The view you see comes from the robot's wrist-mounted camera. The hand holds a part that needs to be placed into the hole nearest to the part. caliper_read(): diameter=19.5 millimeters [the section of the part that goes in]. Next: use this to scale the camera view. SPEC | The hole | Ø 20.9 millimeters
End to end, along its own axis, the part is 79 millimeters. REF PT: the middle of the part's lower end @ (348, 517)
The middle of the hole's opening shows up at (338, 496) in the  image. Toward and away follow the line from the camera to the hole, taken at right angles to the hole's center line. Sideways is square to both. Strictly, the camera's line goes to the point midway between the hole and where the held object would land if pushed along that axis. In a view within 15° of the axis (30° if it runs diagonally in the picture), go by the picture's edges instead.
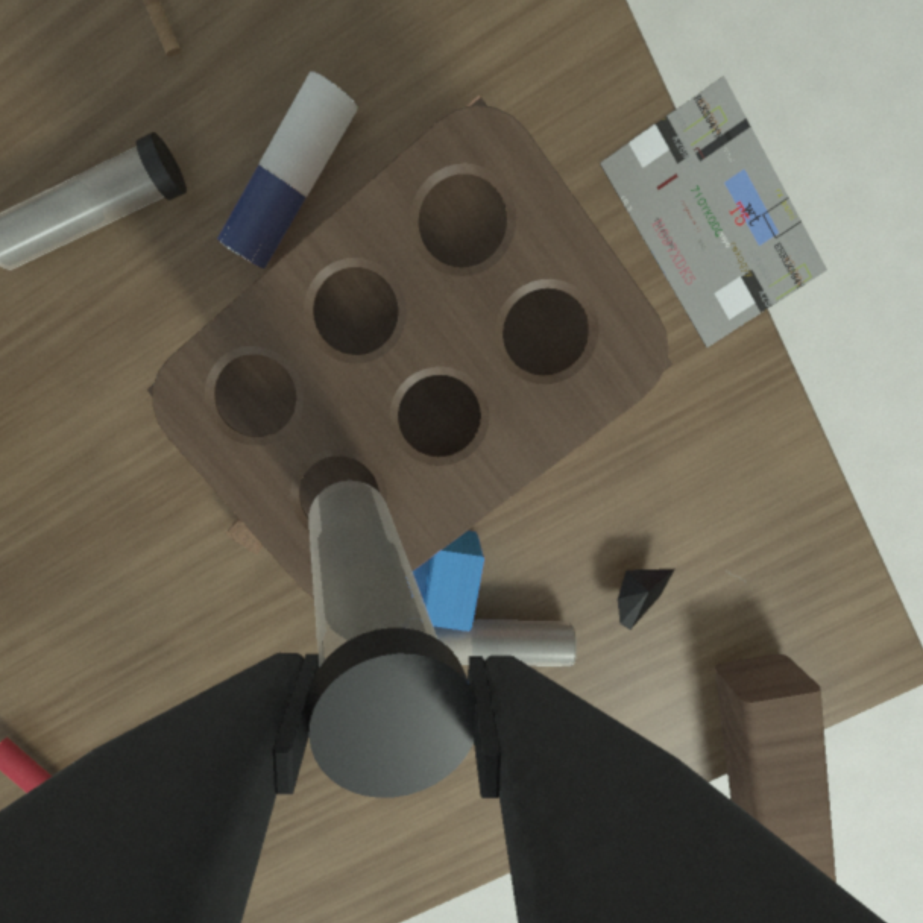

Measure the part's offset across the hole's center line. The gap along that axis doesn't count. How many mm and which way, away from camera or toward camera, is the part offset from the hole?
1 mm away from the camera.

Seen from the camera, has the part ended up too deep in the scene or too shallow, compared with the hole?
Too deep

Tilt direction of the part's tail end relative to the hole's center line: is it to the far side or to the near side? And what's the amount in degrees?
Far side, 0.7 deg

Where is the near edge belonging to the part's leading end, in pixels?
(361, 485)

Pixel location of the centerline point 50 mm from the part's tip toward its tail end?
(371, 621)

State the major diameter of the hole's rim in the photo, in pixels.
81 px

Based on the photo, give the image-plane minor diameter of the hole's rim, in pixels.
77 px

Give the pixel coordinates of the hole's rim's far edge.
(324, 532)

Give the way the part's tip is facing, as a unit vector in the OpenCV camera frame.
[-0.15, -0.31, 0.94]

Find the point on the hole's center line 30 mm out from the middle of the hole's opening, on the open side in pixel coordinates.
(322, 532)

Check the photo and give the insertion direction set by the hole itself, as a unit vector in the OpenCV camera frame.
[0.03, -0.23, 0.97]

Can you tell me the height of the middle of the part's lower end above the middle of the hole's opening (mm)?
9 mm

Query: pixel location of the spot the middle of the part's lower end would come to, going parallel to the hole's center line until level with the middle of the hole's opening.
(352, 506)

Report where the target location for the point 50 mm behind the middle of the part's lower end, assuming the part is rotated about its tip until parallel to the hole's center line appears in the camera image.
(318, 600)

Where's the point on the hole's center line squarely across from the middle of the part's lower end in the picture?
(334, 506)
